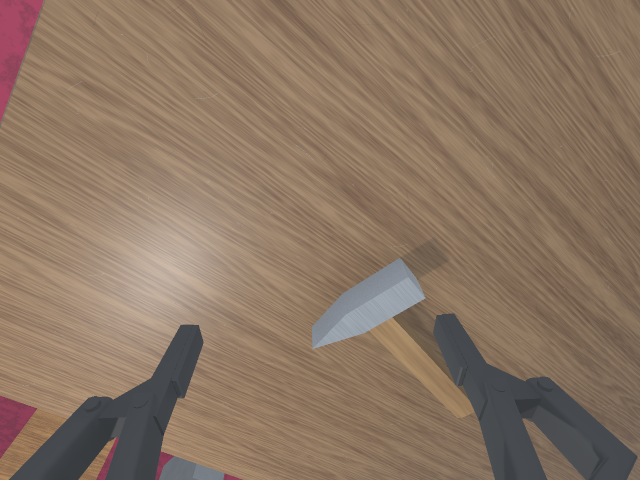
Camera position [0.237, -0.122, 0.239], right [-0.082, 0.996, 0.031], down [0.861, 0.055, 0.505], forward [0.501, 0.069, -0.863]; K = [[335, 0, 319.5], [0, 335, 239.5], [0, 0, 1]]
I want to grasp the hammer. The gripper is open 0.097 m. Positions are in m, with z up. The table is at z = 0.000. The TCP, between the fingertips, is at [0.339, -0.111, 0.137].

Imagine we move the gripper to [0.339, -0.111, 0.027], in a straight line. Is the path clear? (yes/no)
yes

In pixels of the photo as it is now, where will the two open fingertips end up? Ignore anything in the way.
[244, 215] and [383, 210]

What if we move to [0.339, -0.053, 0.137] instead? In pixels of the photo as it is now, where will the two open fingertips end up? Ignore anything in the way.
[339, 338] and [564, 328]

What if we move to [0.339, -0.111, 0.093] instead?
[224, 271] and [407, 264]

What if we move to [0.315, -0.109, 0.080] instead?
[230, 219] and [413, 213]

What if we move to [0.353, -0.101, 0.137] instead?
[227, 357] and [446, 347]
